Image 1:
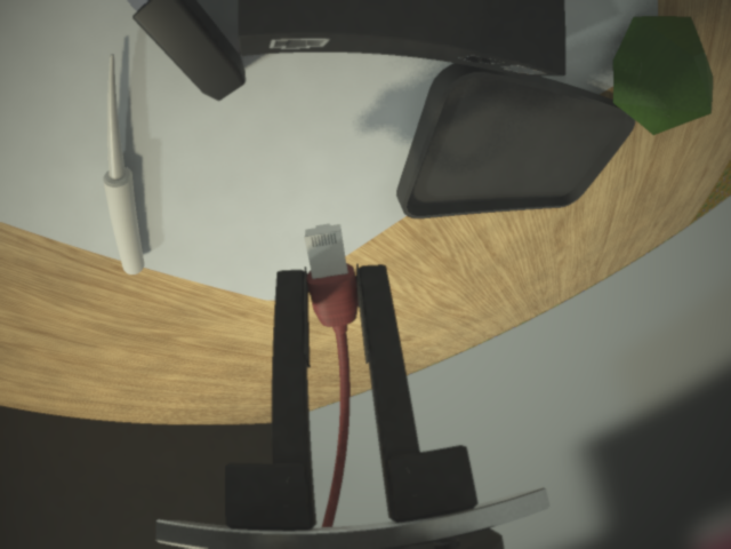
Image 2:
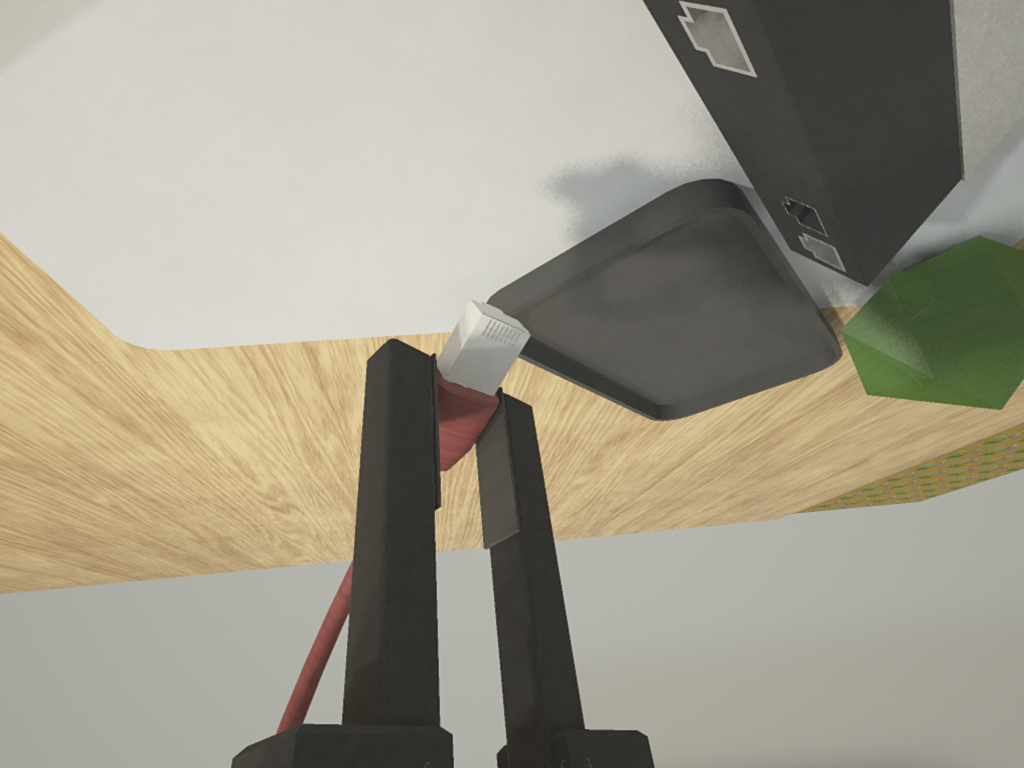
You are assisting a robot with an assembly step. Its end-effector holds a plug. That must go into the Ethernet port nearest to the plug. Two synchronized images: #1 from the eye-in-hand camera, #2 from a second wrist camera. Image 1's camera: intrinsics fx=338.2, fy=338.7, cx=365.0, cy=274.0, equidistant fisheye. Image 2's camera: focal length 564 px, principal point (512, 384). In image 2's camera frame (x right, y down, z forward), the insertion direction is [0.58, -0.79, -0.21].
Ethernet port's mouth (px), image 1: (298, 42)
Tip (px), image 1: (322, 229)
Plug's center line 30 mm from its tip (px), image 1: (337, 309)
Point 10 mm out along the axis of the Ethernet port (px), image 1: (299, 79)
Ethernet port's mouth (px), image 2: (719, 39)
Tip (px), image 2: (501, 316)
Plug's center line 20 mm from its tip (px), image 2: (451, 400)
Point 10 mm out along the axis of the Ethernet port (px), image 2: (676, 99)
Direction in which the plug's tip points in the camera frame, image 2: [0.50, -0.82, -0.28]
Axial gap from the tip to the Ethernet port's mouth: 54.8 mm
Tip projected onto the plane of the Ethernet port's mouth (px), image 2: (686, 57)
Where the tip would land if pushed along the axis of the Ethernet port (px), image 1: (316, 50)
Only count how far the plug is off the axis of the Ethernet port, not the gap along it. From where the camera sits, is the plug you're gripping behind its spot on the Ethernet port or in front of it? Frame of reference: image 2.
Behind
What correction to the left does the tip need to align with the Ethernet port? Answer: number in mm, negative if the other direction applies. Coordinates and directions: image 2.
-2.7
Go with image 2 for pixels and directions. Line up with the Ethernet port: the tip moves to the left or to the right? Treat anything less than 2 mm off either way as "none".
Right
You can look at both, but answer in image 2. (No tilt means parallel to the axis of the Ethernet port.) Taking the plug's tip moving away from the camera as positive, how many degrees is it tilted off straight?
-4°
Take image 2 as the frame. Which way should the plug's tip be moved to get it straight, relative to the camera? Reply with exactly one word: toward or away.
away
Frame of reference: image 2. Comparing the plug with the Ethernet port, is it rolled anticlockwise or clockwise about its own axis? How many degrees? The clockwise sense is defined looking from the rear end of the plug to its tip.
Anticlockwise, 12 degrees
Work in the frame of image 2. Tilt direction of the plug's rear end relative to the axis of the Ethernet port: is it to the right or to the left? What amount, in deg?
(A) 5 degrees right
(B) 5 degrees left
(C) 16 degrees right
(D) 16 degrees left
A
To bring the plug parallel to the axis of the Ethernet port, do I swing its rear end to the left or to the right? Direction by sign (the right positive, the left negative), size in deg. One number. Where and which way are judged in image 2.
-5
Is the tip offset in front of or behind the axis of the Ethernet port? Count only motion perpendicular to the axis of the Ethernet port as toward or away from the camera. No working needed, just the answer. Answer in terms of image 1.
Behind
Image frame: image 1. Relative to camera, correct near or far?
Near
